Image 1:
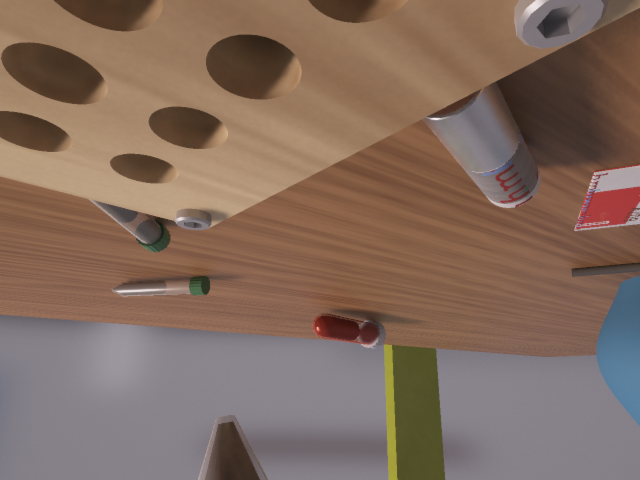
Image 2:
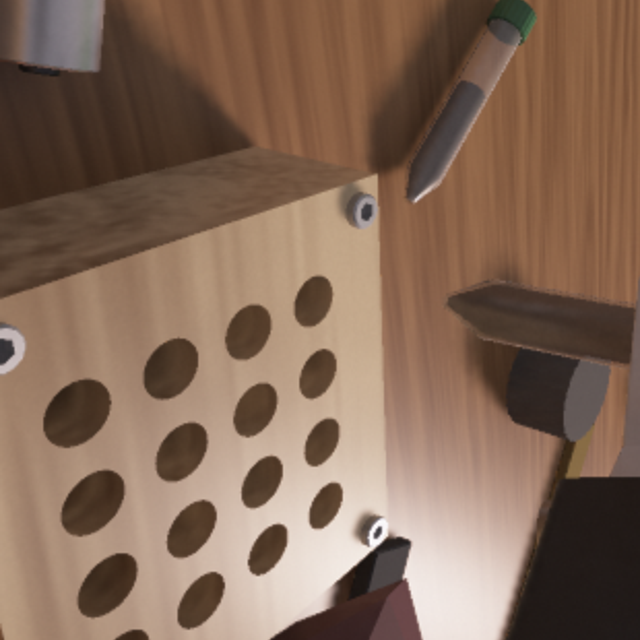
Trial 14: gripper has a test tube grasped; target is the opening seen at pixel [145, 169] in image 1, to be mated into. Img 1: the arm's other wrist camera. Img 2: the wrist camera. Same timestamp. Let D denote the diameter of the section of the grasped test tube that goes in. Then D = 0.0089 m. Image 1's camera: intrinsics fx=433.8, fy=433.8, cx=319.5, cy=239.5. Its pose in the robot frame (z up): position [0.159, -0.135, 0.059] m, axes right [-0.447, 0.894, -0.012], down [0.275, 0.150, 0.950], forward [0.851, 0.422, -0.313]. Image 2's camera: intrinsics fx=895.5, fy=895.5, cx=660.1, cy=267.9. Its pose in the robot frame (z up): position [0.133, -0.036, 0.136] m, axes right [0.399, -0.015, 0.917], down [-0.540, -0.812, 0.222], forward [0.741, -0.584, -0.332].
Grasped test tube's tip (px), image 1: (225, 416)
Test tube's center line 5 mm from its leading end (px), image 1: (229, 459)
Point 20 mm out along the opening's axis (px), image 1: (124, 304)
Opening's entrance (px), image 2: (313, 301)
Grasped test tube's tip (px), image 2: (447, 301)
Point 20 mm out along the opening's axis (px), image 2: (407, 329)
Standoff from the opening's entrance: 34 mm
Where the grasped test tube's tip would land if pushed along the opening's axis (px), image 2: (274, 252)
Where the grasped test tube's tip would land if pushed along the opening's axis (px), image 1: (243, 176)
